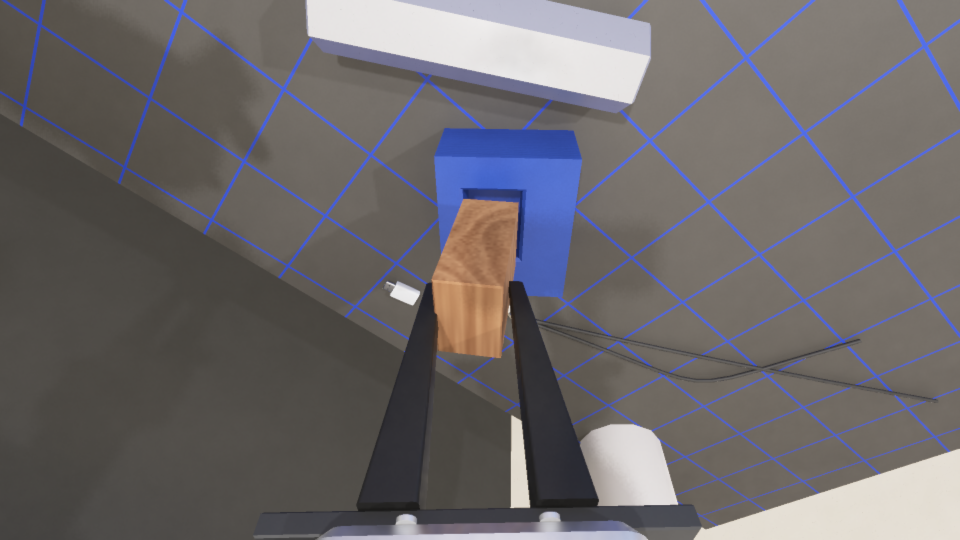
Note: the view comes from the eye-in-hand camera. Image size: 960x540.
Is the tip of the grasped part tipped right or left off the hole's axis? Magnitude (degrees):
right, 5°
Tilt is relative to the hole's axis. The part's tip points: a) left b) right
b
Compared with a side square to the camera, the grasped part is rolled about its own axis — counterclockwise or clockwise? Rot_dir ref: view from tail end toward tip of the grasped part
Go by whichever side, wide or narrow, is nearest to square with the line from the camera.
counterclockwise
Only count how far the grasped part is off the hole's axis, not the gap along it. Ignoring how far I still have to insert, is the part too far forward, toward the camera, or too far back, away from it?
It's too far forward.
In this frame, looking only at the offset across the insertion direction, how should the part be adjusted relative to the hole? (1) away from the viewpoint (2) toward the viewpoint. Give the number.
1
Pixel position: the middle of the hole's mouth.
(491, 226)
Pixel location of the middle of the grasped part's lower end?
(490, 233)
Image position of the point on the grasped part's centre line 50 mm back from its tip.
(474, 297)
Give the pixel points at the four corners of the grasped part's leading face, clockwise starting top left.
(465, 199), (517, 203), (514, 265), (466, 260)
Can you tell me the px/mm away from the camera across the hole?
1.6
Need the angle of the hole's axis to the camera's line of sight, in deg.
32°
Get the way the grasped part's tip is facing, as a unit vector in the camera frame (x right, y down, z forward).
[0.16, -0.59, 0.79]
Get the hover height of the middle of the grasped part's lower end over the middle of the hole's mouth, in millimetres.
18 mm
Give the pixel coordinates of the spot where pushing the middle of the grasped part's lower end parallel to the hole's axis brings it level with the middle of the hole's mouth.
(492, 215)
